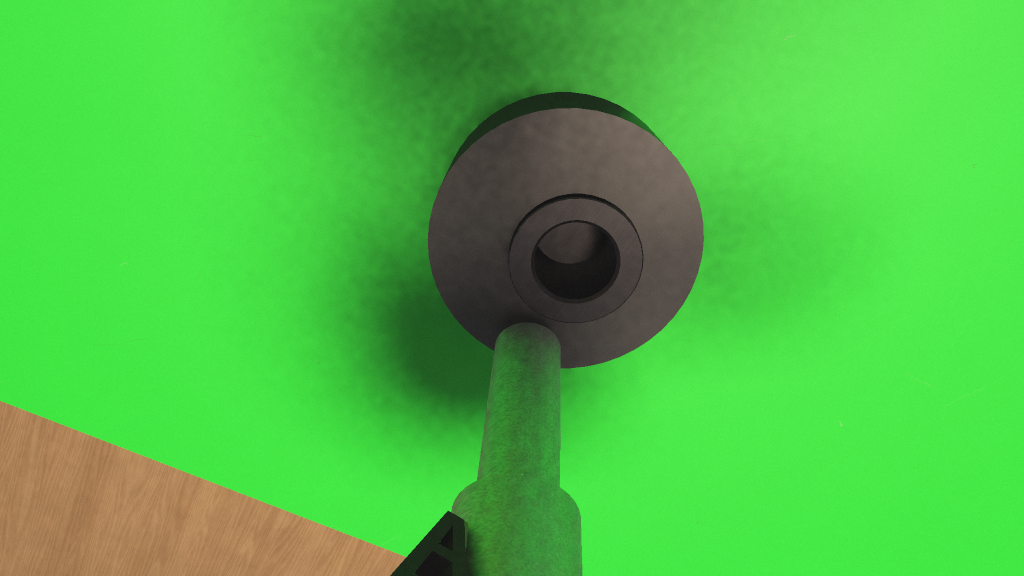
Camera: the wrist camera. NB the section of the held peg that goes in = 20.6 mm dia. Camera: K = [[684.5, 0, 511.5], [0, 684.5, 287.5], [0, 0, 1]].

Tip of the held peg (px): (527, 349)
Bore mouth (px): (575, 262)
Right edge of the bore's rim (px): (617, 260)
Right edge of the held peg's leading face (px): (560, 348)
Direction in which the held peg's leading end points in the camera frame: [0.06, -0.54, 0.84]
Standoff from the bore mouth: 3.4 mm
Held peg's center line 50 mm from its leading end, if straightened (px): (526, 445)
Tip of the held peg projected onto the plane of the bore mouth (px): (527, 344)

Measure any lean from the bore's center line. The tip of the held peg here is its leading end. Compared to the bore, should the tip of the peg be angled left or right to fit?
Left.

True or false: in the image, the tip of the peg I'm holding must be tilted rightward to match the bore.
False

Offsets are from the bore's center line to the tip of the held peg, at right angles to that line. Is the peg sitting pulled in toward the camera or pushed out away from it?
Pushed out away from the camera, 26.5 mm.

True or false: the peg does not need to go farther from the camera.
True

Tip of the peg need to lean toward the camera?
No
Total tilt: 10°
